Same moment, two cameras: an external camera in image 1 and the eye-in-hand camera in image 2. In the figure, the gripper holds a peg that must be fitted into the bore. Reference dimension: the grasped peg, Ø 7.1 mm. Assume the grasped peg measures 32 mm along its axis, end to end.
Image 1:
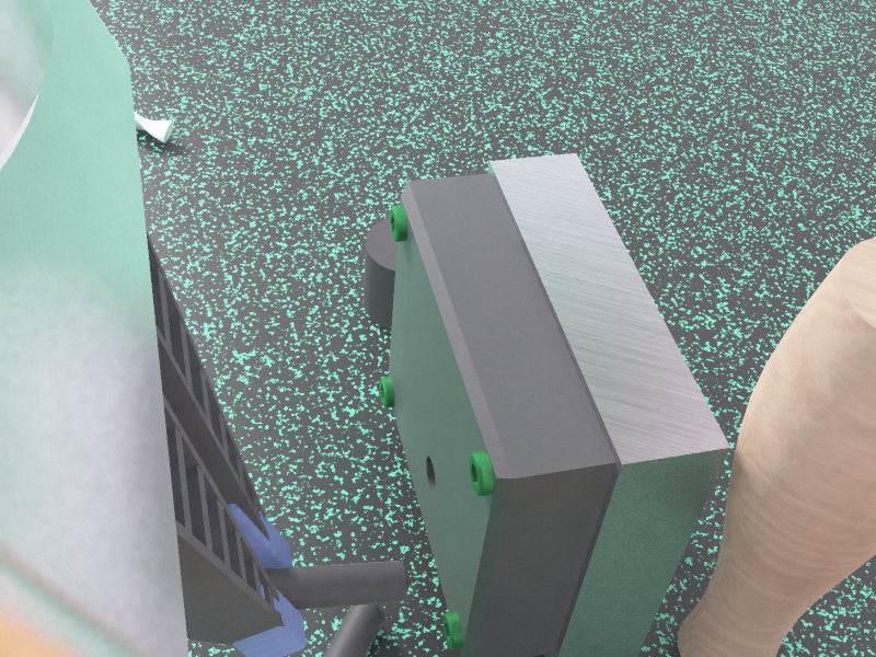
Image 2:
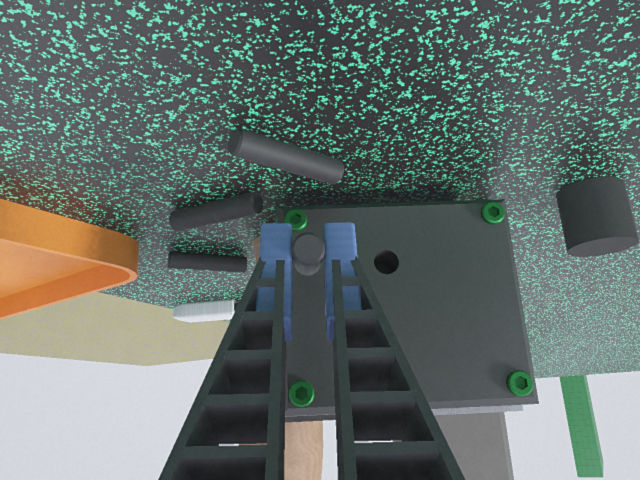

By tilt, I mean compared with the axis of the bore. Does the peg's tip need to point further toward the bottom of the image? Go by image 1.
No

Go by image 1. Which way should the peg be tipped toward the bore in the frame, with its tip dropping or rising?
rising

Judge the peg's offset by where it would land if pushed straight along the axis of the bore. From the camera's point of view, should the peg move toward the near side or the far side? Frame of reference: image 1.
Toward the far side.

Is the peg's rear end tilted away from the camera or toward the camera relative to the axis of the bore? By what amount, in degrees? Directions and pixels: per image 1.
Toward, 10°

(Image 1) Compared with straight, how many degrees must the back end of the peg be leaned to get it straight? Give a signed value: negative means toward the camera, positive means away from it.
+10°

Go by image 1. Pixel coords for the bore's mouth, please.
x=430, y=474

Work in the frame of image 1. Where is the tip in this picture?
x=403, y=581

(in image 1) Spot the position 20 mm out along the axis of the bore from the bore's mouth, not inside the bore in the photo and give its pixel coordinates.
x=328, y=490

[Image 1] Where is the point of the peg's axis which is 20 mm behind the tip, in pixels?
x=291, y=588

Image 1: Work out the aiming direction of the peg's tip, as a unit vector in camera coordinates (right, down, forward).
[0.94, 0.01, 0.35]

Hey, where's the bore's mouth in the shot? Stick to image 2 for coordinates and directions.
x=386, y=262

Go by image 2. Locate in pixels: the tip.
x=307, y=262

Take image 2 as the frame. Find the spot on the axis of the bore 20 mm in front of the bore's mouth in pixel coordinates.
x=397, y=239

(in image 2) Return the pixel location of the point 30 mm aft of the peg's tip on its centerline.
x=308, y=249

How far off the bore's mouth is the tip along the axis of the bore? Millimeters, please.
10.8 mm

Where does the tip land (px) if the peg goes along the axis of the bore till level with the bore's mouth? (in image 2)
x=307, y=272

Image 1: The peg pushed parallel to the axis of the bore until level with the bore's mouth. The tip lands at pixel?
x=462, y=570
